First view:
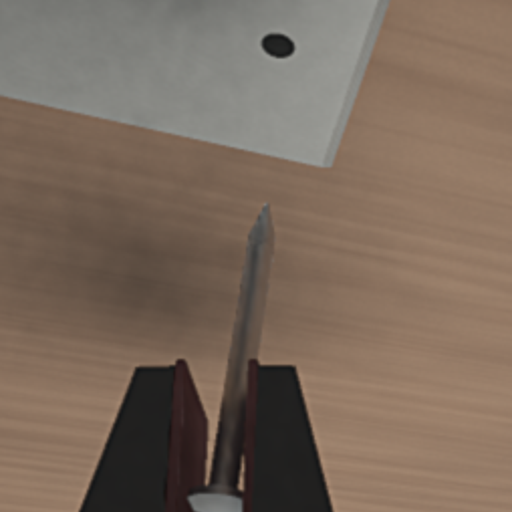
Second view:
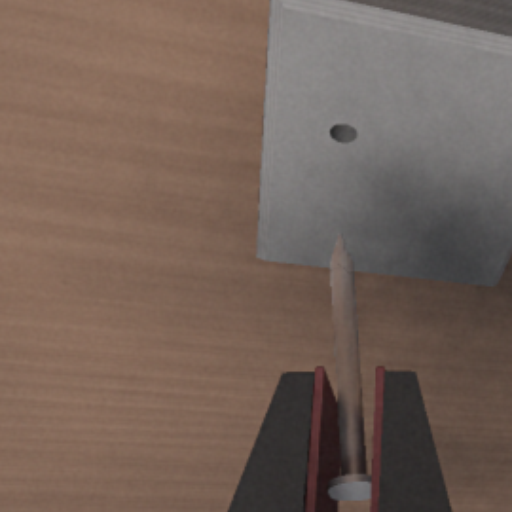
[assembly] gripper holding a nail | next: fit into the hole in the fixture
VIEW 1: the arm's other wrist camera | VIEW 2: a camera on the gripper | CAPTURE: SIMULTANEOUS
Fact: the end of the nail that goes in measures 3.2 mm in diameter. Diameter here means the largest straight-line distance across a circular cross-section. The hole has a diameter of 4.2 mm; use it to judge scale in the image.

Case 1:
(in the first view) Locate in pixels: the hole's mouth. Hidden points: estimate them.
(278, 45)

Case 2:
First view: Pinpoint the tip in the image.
(267, 203)

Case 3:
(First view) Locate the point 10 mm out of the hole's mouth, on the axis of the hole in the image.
(272, 109)

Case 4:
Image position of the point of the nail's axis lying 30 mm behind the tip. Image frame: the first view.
(232, 429)

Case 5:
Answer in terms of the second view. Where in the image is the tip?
(340, 234)

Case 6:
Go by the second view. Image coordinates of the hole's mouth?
(343, 133)

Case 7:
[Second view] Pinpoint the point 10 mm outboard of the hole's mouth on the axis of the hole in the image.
(343, 186)

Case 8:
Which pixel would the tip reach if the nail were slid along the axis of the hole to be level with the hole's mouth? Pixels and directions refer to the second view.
(340, 117)

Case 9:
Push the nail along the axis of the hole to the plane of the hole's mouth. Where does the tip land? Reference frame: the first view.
(280, 66)

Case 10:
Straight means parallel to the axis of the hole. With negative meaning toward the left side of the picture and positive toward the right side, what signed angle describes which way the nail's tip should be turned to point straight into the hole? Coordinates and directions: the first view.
-3°

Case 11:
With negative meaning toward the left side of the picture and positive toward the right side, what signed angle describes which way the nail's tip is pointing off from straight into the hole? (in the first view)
+3°

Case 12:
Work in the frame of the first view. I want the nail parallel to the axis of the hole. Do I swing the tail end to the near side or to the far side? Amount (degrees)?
0°

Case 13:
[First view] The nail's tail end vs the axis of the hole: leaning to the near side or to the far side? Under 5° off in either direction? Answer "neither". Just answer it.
neither

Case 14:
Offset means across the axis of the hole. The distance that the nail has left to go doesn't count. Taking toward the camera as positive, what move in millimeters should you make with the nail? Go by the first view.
3.4 mm

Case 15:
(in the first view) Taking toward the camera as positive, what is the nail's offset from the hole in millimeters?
-3.4 mm
